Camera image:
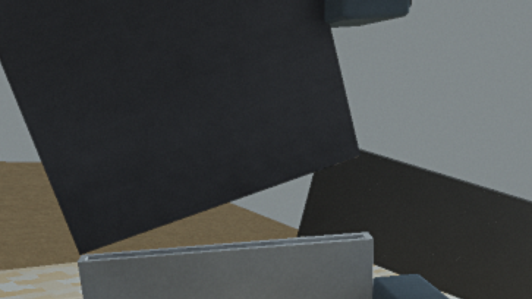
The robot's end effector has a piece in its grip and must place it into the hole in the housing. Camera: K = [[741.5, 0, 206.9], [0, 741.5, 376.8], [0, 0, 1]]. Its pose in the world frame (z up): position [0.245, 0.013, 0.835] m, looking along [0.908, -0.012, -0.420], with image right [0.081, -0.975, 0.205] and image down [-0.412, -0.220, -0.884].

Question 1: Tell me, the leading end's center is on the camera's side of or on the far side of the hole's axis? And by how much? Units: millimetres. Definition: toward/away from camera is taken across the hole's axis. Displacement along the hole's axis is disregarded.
Camera's side, 6.8 mm
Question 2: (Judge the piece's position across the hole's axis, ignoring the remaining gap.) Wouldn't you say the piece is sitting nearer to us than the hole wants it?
Yes
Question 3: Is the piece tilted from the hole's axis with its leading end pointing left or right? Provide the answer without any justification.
Right
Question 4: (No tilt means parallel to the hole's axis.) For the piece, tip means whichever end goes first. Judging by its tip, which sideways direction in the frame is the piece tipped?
Right
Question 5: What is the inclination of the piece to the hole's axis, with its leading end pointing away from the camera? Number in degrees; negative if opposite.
1
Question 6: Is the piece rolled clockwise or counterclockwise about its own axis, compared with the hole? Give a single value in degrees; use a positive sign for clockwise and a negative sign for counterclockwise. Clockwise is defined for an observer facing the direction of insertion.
-7
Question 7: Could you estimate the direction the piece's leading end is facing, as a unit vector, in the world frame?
[0.04, -0.50, -0.87]
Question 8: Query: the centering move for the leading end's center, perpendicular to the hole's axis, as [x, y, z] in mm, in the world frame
[6.8, 0.2, -0.1]
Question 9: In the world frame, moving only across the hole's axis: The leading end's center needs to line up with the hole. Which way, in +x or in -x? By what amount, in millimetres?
+x, 6.8 mm
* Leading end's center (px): (218, 205)
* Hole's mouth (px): (223, 247)
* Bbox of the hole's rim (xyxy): [86, 234, 363, 259]
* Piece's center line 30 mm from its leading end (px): (161, 25)
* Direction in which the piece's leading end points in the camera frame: [0.31, 0.86, 0.41]
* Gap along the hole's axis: 9.2 mm
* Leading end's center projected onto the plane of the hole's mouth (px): (222, 256)
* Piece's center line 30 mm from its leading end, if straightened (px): (204, 15)
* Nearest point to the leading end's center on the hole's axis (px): (220, 197)
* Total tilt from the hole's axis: 13 deg
